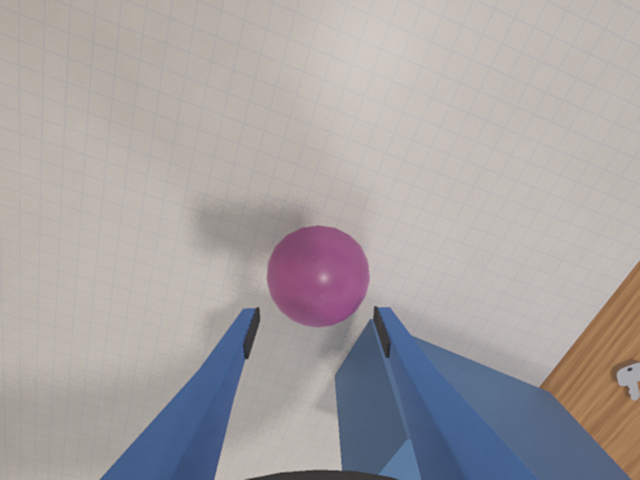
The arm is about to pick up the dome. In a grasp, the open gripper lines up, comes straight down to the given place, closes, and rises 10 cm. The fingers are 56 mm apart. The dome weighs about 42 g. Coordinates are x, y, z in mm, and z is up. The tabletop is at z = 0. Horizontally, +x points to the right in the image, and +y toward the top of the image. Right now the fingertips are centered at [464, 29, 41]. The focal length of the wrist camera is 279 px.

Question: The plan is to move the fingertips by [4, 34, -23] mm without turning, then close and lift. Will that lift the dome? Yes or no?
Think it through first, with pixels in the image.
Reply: Open fingertips: [271, 233] and [376, 233]
Their height above the table: 18 mm
Way in: clear.
Between the pads: nothing. They close 3 mm to the side of it.
Answer: No
